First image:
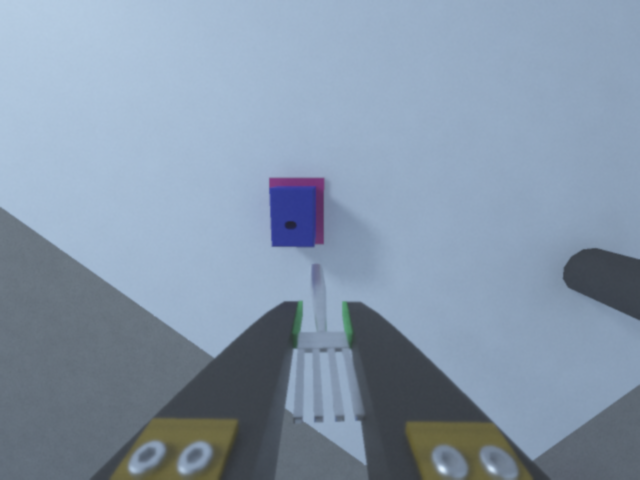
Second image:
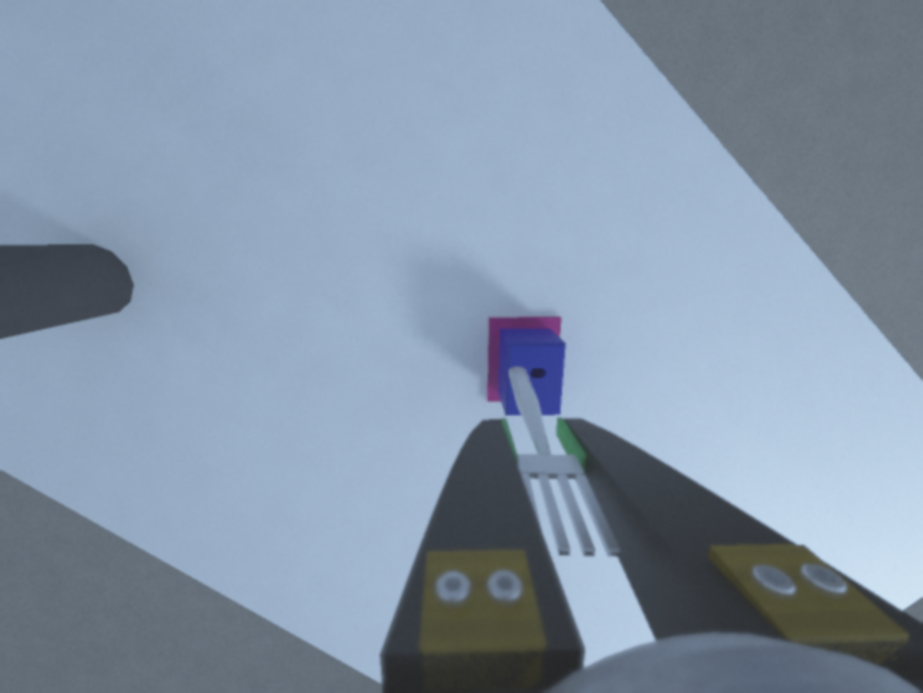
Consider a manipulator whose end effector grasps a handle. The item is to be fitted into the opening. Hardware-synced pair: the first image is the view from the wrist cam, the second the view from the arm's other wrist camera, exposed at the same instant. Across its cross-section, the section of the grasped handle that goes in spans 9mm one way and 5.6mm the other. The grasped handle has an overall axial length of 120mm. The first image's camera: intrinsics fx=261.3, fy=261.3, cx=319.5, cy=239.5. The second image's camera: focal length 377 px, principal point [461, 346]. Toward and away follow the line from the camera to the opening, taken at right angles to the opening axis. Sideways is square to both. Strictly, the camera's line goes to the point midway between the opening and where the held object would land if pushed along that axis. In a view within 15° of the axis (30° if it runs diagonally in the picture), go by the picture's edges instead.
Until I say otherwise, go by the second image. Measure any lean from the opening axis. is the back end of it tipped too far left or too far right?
left

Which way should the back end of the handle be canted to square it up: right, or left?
It should be canted right.

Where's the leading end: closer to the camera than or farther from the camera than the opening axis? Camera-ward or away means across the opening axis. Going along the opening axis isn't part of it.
Closer

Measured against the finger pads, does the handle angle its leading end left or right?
Right

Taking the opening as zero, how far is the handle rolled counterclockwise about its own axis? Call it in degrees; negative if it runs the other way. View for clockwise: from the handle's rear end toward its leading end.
0
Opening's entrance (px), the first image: [290, 225]
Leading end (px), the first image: [316, 265]
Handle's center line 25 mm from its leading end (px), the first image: [317, 279]
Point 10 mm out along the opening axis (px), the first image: [289, 227]
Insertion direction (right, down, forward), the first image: [0.01, -0.23, 0.97]
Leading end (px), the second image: [516, 369]
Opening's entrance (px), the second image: [538, 373]
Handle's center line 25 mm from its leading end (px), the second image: [522, 388]
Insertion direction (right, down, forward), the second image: [-0.03, -0.27, 0.96]
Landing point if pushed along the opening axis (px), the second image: [504, 344]
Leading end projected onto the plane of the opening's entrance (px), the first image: [317, 247]

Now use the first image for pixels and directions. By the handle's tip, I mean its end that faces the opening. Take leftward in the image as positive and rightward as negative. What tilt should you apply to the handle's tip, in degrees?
-3°
